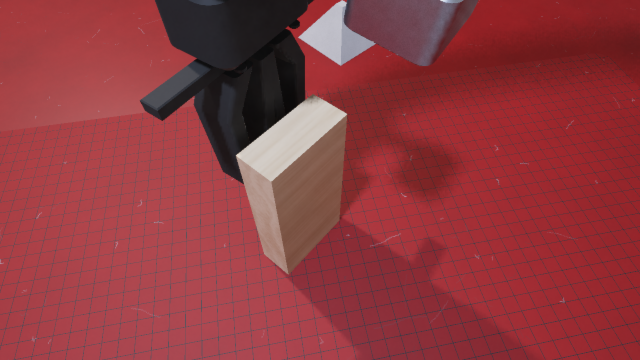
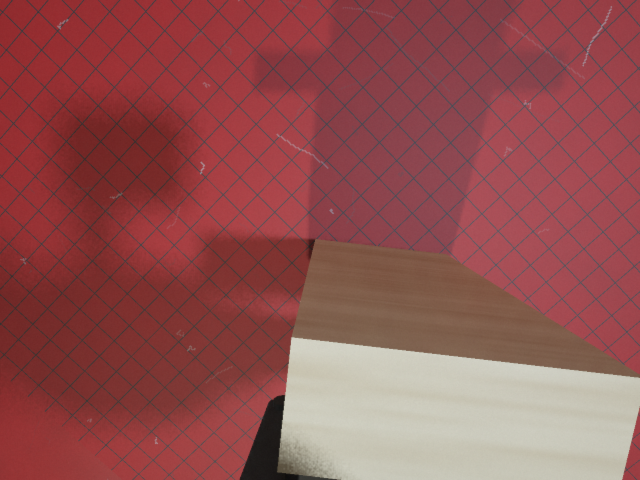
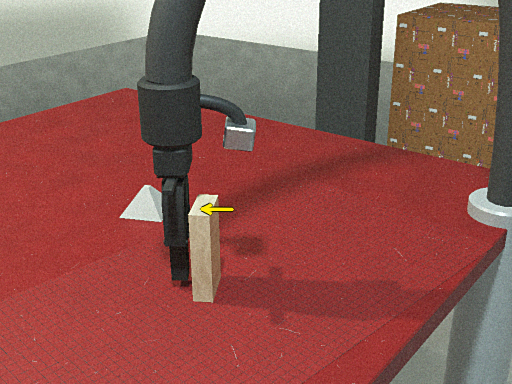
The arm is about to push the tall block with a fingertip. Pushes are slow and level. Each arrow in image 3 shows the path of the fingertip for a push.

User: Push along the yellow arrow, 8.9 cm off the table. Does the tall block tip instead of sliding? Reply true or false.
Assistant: true
